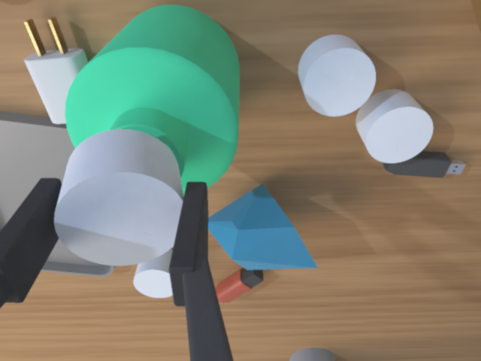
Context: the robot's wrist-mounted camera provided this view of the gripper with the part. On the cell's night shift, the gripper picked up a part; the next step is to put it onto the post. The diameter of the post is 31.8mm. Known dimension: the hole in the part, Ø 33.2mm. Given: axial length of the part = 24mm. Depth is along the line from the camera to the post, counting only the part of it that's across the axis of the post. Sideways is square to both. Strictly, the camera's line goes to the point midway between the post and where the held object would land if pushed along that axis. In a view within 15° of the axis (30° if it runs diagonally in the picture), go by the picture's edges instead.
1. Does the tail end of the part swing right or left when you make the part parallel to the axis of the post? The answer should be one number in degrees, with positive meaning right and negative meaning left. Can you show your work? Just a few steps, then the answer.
Leading end at x=125, y=176
20 mm back along its center line: x=124, y=213
If it were straight, that would be at x=108, y=214
The difference has a component of 14.4 px right
At about 3.37 px/mm, that's 14.4 / 3.37 = 4.3 mm
Its tail end leans asin(4.3 / 20) = 12° that way, so its leading end points left
Final answer: -12

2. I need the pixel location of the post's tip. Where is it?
x=142, y=162

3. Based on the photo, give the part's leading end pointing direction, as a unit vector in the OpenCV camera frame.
[-0.23, -0.59, 0.77]

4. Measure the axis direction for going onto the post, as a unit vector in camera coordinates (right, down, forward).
[0.01, -0.61, 0.80]

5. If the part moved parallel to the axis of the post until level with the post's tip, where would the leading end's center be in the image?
x=132, y=159
